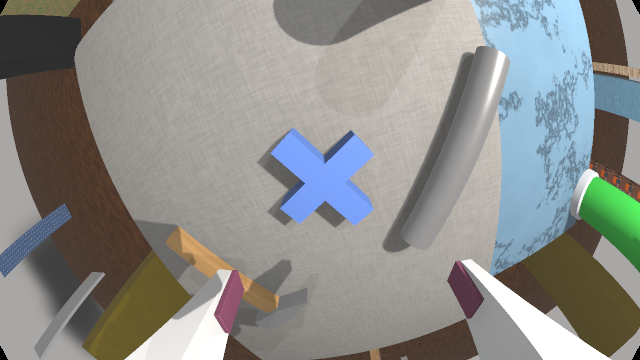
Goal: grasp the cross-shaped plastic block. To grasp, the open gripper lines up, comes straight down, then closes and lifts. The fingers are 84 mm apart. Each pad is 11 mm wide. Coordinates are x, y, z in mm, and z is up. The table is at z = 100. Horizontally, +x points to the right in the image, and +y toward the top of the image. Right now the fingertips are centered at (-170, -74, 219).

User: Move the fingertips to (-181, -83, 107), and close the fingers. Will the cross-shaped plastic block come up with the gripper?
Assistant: Yes.

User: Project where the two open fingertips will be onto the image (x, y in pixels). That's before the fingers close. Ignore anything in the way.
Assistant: (271, 184) and (372, 182)

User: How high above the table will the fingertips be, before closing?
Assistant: 7 mm
